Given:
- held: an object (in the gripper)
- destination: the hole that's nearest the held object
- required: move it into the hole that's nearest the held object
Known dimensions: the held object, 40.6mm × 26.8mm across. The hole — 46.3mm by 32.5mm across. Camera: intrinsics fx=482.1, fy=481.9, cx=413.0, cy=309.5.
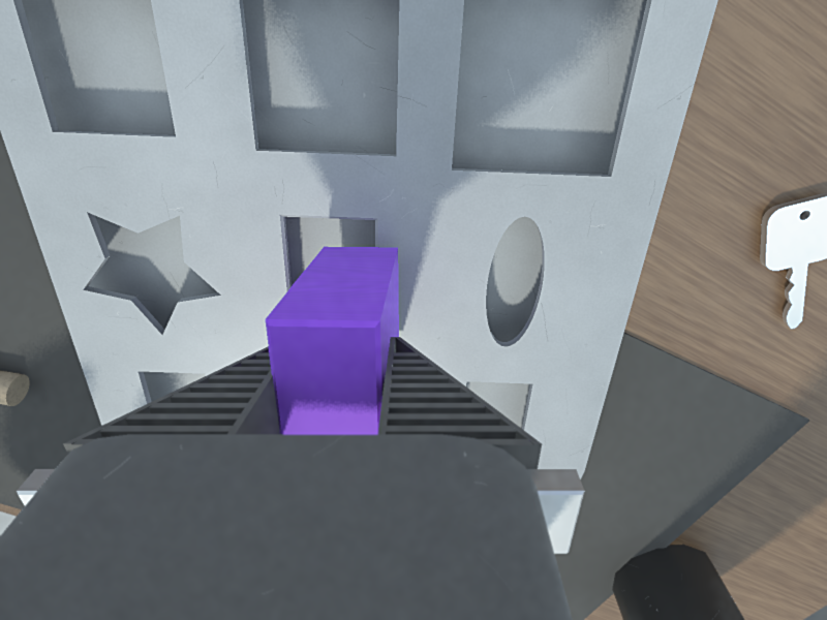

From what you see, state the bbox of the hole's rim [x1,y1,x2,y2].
[282, 217, 375, 333]
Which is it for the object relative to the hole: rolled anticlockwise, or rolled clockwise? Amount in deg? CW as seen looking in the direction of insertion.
2° anticlockwise
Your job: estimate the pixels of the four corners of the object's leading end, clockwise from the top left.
[327, 249], [395, 249], [396, 344], [334, 343]
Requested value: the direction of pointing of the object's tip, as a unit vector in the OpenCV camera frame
[0.03, -0.37, 0.93]
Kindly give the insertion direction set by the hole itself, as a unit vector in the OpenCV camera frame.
[0.01, -0.47, 0.88]
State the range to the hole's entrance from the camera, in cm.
18.4 cm
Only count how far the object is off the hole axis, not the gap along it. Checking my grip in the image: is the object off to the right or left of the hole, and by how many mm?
Right, 13.4 mm
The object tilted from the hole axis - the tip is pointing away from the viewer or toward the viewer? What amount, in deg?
5° away
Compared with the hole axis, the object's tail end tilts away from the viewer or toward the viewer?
Toward
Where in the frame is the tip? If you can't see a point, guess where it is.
[363, 298]
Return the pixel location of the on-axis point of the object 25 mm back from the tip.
[353, 325]
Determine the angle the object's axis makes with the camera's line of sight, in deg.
22
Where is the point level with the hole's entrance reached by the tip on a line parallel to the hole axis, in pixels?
[363, 295]
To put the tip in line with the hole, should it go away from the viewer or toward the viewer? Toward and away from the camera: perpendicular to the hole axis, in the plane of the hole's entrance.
Toward
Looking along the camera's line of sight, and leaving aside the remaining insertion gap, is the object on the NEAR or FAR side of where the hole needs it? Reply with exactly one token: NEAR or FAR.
FAR
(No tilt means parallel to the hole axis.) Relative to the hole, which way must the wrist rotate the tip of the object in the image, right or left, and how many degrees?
Left, 3 degrees
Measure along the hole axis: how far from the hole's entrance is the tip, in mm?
2.5 mm
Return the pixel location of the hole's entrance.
[331, 279]
